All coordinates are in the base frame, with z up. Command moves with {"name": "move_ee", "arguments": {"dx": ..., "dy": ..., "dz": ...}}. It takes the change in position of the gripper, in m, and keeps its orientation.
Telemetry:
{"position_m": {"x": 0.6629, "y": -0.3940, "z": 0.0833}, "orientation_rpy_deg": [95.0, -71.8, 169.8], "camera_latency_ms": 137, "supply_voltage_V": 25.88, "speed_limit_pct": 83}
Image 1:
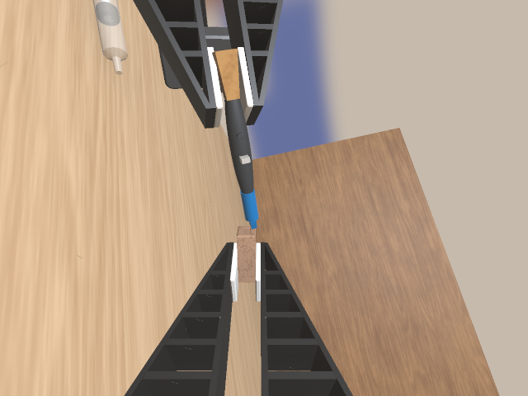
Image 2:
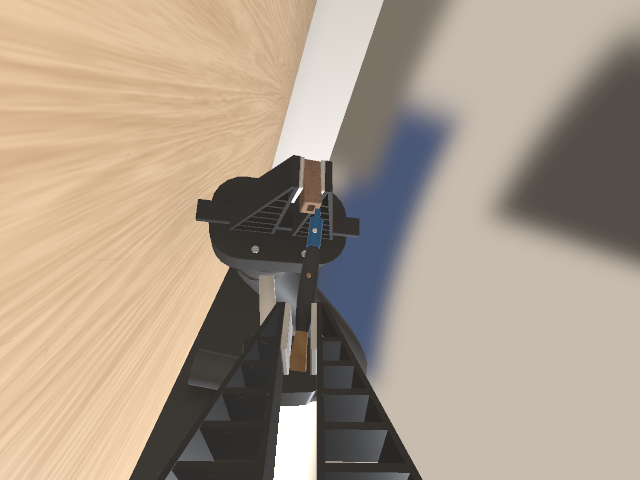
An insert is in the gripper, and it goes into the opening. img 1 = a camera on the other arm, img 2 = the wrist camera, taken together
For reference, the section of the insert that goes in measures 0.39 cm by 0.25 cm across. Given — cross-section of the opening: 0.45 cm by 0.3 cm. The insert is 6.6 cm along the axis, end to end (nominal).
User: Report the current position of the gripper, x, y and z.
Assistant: {"x": 0.6629, "y": -0.3940, "z": 0.0833}
